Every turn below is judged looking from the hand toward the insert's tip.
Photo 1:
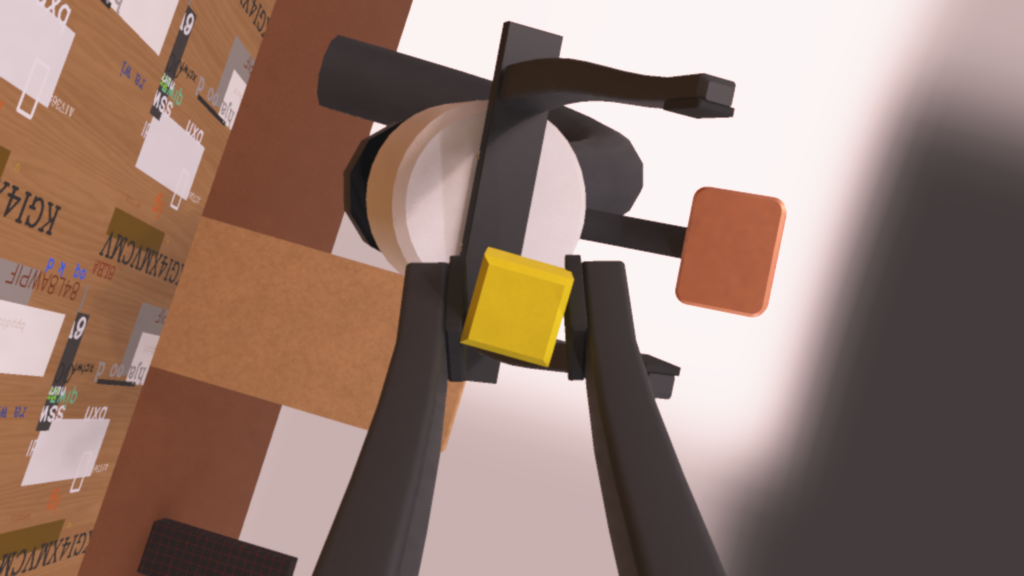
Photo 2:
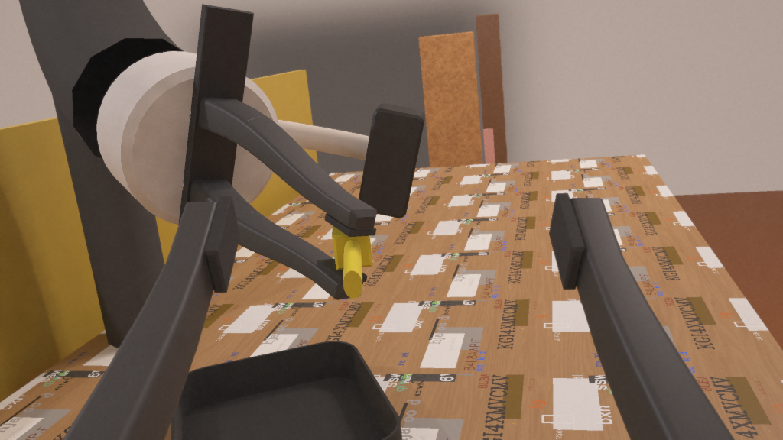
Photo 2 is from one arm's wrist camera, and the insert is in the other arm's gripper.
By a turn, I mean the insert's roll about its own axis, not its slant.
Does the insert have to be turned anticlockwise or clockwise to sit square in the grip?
Anticlockwise
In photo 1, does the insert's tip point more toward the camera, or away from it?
Away
